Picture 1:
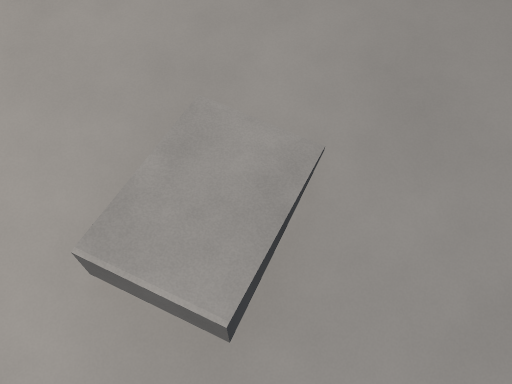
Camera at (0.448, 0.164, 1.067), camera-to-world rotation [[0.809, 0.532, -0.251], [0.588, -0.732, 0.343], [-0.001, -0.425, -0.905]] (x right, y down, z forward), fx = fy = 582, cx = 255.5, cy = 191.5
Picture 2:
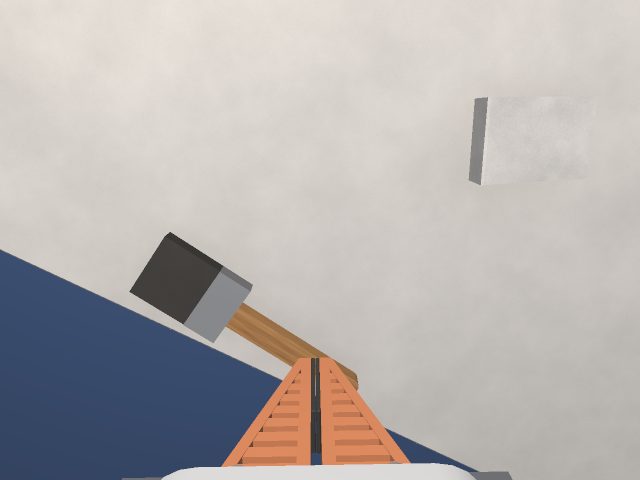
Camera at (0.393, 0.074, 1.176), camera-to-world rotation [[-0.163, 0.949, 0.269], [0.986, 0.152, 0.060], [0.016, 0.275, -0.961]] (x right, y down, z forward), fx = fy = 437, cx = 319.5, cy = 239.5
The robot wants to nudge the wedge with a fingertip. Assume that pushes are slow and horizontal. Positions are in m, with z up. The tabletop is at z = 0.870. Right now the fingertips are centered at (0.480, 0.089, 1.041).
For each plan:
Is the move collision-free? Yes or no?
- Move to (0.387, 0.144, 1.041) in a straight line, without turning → Yes
